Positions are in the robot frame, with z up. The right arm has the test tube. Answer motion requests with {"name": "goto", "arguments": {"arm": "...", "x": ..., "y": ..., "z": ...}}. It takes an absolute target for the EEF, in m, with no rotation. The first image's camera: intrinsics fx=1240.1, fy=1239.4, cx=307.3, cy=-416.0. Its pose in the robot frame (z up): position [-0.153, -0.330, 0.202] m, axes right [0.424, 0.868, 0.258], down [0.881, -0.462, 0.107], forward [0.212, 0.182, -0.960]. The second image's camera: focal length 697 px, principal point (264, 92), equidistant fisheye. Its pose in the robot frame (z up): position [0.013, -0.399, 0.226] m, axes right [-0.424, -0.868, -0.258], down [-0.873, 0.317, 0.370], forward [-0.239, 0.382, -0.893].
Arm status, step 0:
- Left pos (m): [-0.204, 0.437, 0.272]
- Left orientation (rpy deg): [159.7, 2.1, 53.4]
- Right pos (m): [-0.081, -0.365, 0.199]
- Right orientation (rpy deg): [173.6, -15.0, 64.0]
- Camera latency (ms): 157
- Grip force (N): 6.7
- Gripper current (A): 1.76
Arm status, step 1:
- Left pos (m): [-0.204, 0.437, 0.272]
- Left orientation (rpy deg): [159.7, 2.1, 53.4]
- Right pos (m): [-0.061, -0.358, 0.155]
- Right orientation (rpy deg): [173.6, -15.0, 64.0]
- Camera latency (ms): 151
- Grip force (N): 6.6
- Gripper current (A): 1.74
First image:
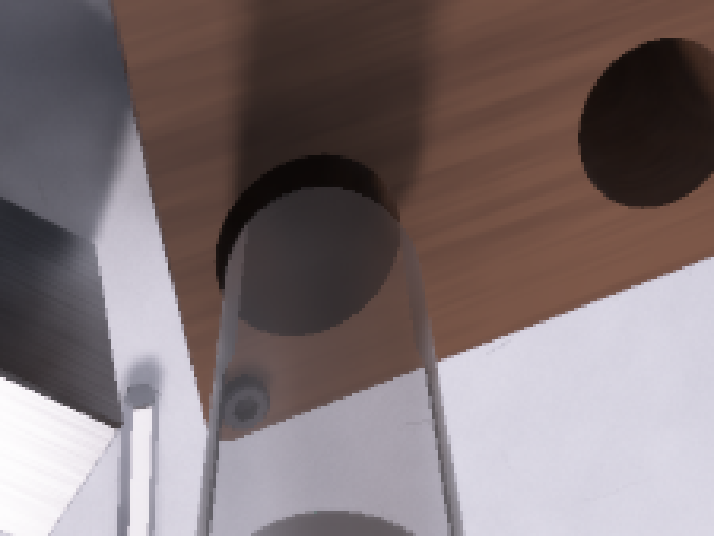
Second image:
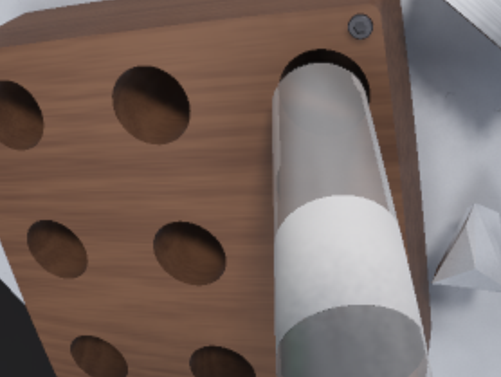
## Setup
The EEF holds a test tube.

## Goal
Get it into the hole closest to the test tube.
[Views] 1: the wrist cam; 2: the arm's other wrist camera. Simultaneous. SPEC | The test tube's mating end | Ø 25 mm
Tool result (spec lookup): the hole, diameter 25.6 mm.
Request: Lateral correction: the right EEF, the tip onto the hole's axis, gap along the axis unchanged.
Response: {"name": "goto", "arguments": {"arm": "right", "x": -0.061, "y": -0.358, "z": 0.155}}
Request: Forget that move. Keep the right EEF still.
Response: {"name": "goto", "arguments": {"arm": "right", "x": -0.061, "y": -0.358, "z": 0.155}}
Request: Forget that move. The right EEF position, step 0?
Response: [-0.081, -0.365, 0.199]
